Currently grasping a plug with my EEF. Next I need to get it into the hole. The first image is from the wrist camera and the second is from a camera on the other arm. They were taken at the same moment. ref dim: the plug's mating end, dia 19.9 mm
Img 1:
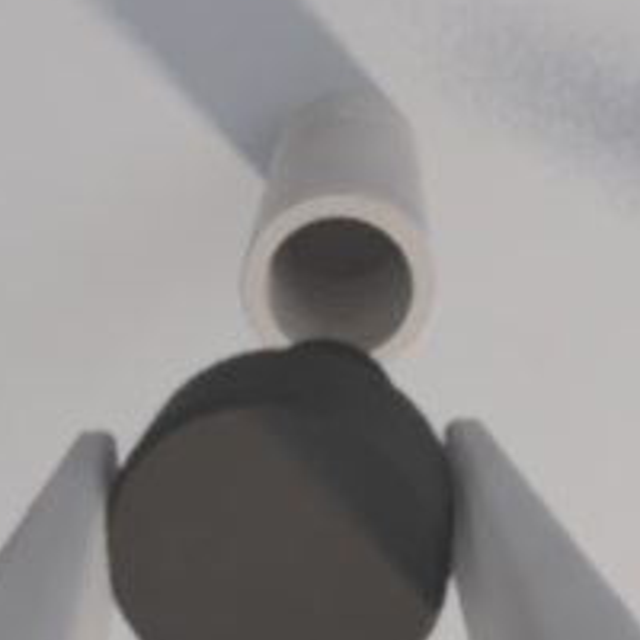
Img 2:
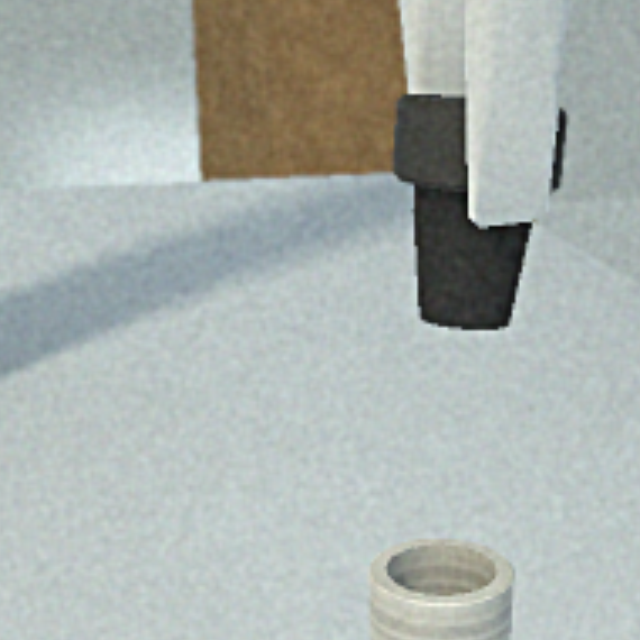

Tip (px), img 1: (324, 410)
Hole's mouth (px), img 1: (338, 289)
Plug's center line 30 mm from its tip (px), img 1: (282, 531)
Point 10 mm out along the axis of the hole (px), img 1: (336, 314)
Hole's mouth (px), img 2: (441, 569)
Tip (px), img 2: (464, 320)
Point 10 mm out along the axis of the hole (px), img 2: (442, 519)
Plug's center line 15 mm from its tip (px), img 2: (471, 231)
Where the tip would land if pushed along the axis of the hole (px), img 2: (456, 566)
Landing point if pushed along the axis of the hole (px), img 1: (335, 268)

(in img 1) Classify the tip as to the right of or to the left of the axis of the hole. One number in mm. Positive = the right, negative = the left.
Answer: -0.6

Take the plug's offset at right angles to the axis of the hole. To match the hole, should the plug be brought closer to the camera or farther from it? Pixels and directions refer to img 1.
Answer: Farther

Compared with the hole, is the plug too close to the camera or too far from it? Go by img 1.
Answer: Too close

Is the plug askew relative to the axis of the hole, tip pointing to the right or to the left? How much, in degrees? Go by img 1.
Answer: Right, 5 deg

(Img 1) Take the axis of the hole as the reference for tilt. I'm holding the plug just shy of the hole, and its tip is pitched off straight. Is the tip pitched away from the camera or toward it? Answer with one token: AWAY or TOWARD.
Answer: AWAY

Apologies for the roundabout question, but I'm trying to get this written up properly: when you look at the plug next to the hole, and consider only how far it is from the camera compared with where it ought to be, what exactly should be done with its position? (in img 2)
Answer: Move it closer to the camera

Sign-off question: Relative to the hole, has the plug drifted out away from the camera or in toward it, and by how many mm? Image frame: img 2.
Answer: Out away from the camera, 1.2 mm
